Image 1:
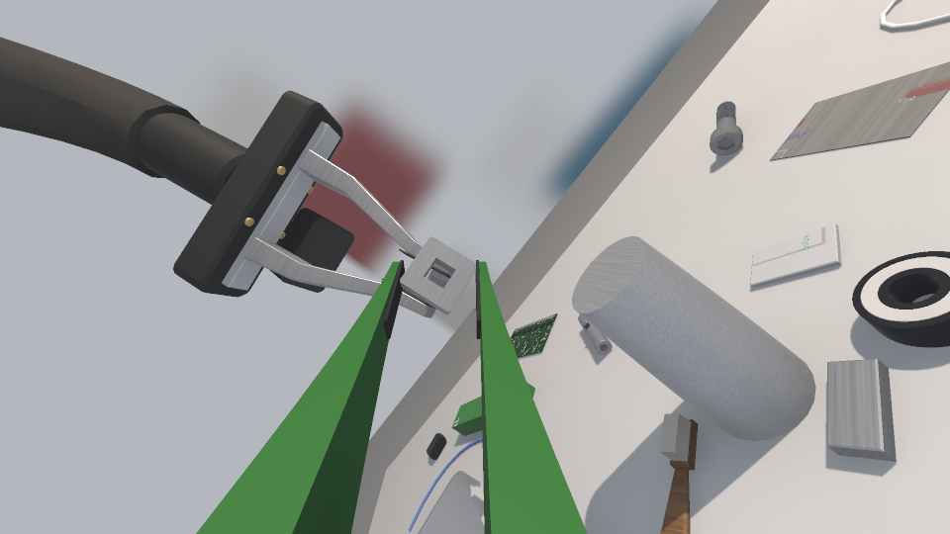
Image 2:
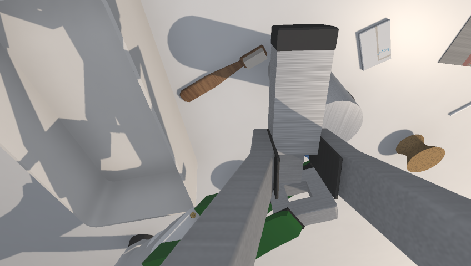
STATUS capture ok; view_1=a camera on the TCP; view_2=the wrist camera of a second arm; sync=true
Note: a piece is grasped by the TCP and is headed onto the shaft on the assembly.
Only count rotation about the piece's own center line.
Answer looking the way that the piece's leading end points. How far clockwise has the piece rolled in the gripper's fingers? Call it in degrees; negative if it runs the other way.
30
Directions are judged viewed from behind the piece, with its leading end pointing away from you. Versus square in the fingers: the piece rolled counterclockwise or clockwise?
clockwise
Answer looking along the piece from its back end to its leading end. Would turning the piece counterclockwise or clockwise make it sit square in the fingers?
counterclockwise
